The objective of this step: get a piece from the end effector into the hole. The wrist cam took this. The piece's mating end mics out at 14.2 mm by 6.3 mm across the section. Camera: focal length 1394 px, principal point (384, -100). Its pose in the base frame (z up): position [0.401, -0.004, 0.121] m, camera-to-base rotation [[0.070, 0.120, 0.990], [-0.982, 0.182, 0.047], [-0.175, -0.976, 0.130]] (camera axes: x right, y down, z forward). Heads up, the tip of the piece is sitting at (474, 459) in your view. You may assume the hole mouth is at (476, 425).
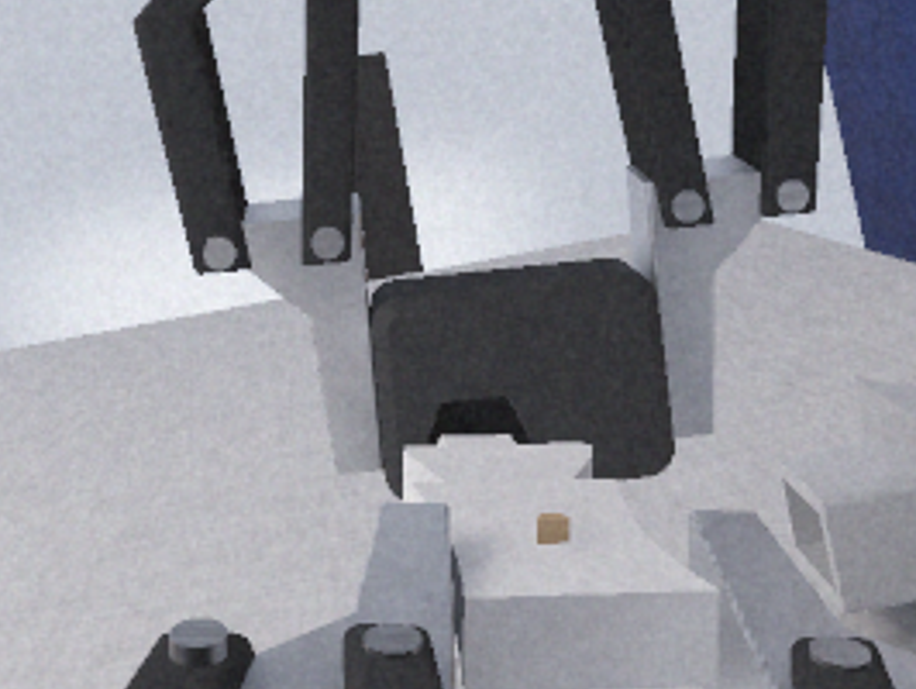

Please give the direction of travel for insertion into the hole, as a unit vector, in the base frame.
[0.99, 0.10, 0.04]
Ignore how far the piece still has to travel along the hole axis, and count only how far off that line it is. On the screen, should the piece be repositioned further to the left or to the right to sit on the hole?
It should be repositioned further to the right.
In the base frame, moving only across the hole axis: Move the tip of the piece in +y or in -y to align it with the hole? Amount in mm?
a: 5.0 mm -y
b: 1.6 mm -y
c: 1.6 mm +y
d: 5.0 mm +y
b
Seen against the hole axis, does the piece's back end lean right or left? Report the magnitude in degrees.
5 degrees right
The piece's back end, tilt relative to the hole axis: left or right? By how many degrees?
5 degrees right
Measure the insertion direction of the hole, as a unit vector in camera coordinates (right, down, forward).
[-0.04, 0.10, 0.99]
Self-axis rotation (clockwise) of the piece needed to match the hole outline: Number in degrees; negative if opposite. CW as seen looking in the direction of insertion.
-6
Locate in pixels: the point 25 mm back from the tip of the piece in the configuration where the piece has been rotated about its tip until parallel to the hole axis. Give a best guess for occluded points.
(496, 526)
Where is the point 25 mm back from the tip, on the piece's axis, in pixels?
(516, 524)
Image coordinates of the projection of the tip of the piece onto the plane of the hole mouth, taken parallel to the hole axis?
(465, 433)
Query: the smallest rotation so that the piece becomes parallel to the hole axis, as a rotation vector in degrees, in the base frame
[0, 0, -5]
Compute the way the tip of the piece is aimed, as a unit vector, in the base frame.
[0.98, 0.19, 0.05]
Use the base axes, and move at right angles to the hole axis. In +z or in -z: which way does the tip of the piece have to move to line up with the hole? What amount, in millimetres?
0.8 mm +z
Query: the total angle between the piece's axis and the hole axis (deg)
5
